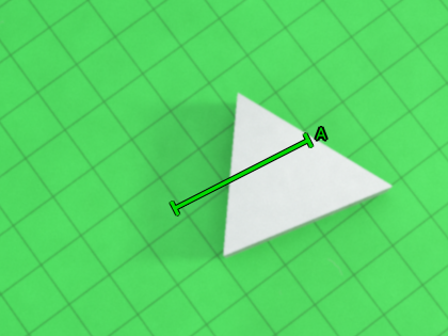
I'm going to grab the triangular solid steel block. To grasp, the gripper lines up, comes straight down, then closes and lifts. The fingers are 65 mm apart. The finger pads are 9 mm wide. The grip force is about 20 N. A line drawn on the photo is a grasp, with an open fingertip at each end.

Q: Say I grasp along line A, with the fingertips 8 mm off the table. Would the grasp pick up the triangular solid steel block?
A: No.
